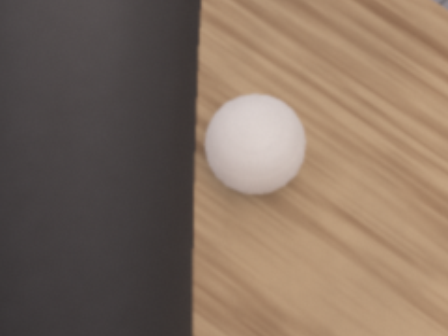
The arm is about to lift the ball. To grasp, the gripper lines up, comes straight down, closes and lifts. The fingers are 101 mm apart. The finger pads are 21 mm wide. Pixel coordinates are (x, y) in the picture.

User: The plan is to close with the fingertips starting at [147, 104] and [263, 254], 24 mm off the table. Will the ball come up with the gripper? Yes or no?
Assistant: No
